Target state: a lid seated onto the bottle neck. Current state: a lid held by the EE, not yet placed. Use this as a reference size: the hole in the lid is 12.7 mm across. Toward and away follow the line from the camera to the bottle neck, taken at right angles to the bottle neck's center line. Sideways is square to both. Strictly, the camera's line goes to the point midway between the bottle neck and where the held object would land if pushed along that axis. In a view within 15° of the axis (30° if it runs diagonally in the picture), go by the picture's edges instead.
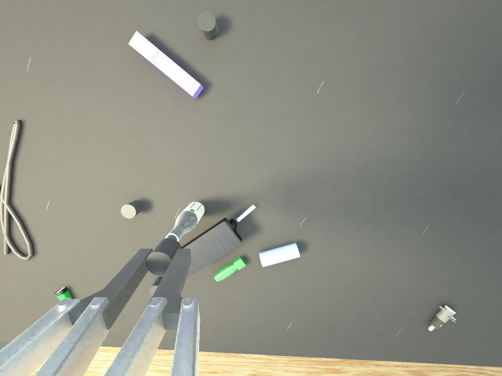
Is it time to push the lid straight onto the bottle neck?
No. Shift the lid 0.0031 m left and 0.0096 m to the far side. Then slide it straight on.
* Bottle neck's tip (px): [171, 239]
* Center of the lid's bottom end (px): [169, 248]
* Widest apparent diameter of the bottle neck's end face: 13 px
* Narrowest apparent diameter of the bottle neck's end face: 12 px
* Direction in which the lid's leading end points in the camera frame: [-0.01, -0.24, 0.97]
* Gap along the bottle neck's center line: 0.0258 m
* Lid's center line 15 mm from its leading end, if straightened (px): [161, 259]
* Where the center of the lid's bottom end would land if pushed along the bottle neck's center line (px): [181, 233]
